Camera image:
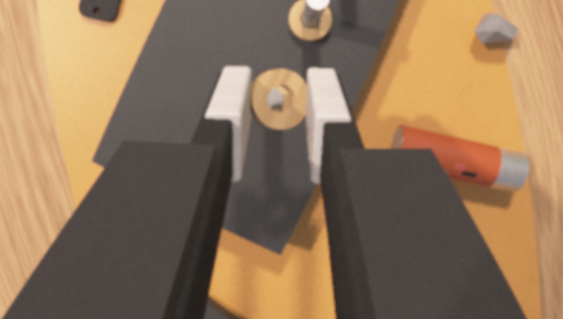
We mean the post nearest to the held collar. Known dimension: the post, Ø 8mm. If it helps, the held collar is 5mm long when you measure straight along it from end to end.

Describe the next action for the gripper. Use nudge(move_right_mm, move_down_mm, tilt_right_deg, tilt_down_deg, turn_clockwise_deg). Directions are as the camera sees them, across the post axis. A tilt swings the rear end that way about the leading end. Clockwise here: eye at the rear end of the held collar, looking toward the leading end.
nudge(-1.6, -0.1, -18, 0, 0)

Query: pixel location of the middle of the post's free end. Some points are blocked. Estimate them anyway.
[271, 99]

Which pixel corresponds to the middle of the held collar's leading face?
[276, 99]

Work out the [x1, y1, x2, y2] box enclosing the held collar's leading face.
[248, 70, 303, 128]

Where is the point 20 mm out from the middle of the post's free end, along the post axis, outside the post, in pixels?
[270, 98]

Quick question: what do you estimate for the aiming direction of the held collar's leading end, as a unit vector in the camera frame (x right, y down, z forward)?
[-0.23, 0.08, 0.97]

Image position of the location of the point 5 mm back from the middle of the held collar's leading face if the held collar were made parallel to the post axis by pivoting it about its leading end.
[276, 99]

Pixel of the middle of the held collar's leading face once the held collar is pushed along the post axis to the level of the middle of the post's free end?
[276, 99]
